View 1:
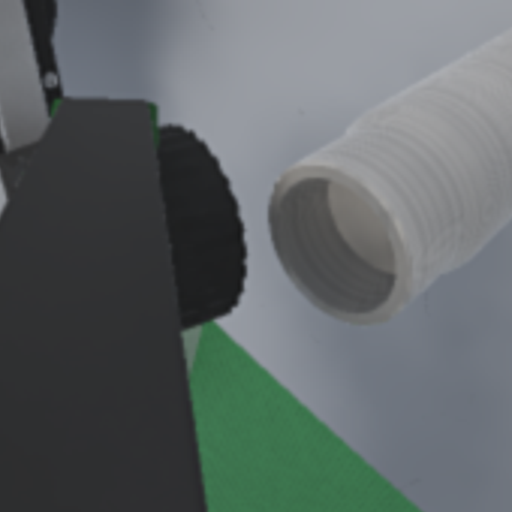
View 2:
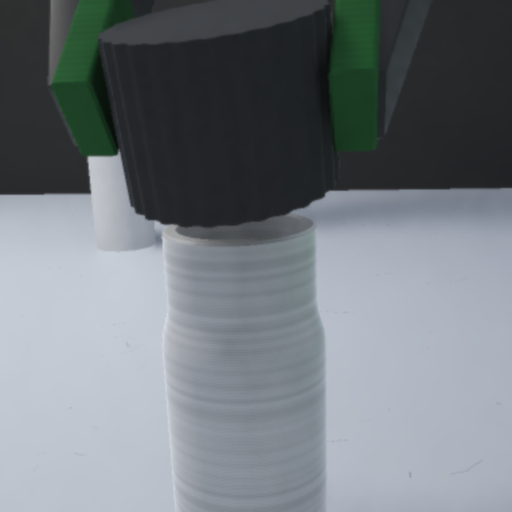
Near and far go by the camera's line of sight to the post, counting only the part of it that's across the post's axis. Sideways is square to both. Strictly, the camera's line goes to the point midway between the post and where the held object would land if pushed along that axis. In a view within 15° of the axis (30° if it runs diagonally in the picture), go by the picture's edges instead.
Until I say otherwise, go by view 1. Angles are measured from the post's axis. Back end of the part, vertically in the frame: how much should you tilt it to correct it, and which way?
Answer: 11°, down
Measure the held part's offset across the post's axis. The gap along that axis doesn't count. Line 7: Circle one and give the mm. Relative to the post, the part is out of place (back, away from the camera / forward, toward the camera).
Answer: Back, away from the camera, 15.5 mm
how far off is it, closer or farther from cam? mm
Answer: farther, 15.5 mm
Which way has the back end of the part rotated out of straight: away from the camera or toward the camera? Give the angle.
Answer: Away from the camera, 5°
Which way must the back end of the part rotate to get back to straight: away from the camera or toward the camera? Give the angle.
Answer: Toward the camera, 5°
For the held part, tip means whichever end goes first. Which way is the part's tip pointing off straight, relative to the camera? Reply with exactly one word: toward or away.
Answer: toward
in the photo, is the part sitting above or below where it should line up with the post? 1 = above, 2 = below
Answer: 1
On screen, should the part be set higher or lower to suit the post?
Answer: lower
